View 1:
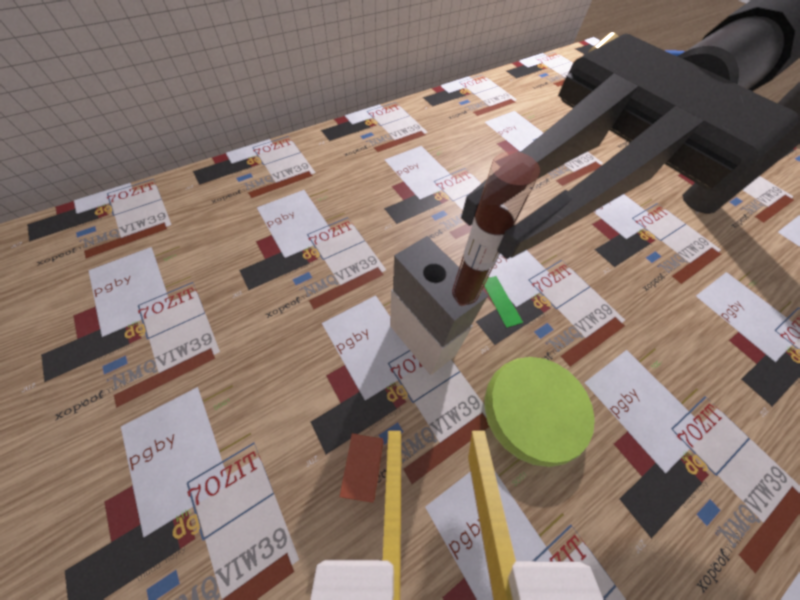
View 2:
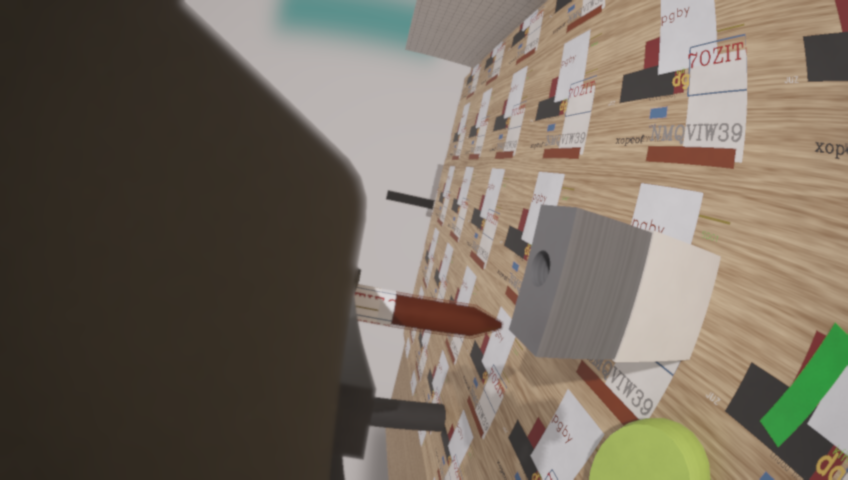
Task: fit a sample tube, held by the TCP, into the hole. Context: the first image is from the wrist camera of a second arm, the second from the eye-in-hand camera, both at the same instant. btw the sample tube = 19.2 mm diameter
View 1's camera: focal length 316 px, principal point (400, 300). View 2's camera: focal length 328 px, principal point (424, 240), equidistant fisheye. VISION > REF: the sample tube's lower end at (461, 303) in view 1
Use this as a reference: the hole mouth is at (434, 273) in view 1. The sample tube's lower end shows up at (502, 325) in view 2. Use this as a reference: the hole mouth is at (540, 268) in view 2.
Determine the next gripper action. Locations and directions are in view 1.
Swing the sample tube's back end 3 degrees to the far side, pivoting on its tip. Shift the sample tube 26.8 mm left and 25.6 mm to the far side. Then push it straight in.
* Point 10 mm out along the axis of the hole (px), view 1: (436, 266)
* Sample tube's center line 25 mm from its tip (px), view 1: (467, 287)
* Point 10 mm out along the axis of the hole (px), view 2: (524, 265)
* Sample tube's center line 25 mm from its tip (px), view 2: (459, 319)
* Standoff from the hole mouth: 9.5 mm
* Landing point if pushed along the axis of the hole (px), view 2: (516, 327)
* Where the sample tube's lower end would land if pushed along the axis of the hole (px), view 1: (458, 309)

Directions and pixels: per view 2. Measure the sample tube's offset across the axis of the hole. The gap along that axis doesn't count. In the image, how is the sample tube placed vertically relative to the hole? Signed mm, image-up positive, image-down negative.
-33.9 mm

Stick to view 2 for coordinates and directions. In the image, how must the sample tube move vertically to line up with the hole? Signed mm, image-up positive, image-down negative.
+33.9 mm
